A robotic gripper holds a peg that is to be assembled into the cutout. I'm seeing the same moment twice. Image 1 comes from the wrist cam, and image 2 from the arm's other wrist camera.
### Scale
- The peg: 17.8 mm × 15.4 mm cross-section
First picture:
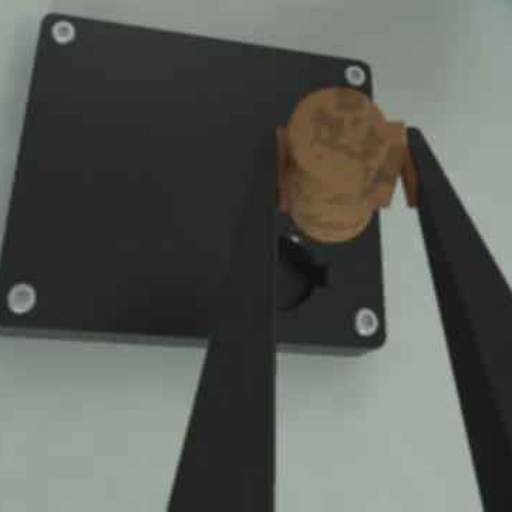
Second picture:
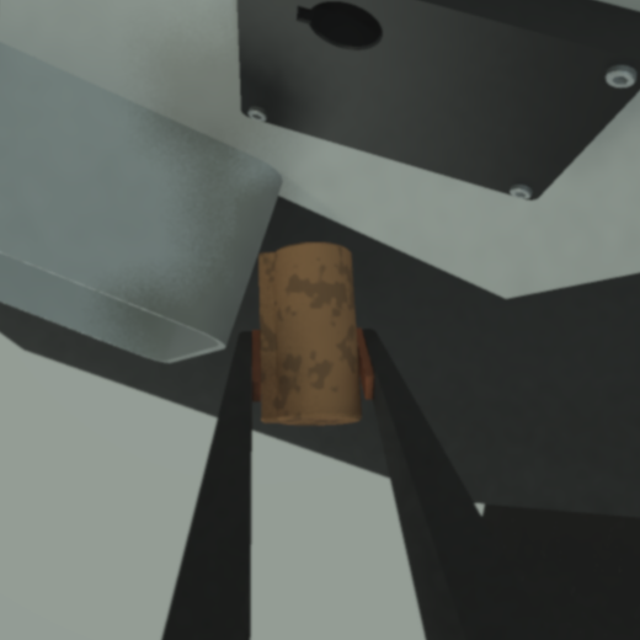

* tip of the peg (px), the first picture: (331, 199)
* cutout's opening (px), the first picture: (282, 270)
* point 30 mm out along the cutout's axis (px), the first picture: (329, 235)
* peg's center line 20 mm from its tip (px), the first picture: (335, 160)
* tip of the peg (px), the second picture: (311, 254)
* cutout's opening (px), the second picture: (344, 26)
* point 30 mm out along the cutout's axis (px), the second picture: (304, 143)
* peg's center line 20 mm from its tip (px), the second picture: (316, 358)
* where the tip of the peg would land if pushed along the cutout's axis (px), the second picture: (380, 35)
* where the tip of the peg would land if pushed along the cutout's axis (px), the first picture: (248, 269)
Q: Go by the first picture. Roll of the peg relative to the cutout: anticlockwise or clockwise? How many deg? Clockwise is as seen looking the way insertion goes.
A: 1° anticlockwise
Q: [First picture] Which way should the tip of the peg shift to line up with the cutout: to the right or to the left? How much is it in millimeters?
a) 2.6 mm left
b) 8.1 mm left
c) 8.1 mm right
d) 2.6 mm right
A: c
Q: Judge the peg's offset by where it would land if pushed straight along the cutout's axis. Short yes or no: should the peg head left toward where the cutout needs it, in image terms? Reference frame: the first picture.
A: No
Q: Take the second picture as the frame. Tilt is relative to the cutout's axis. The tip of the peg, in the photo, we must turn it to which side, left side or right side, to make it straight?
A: right
